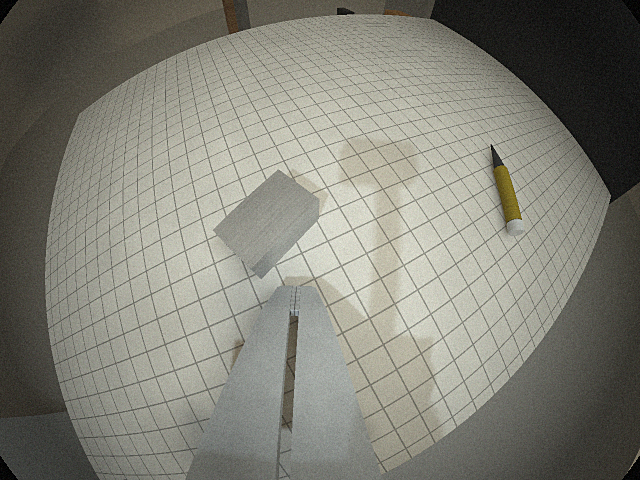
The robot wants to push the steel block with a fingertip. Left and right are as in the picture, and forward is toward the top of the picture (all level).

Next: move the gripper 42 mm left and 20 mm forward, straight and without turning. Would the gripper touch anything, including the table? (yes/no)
yes
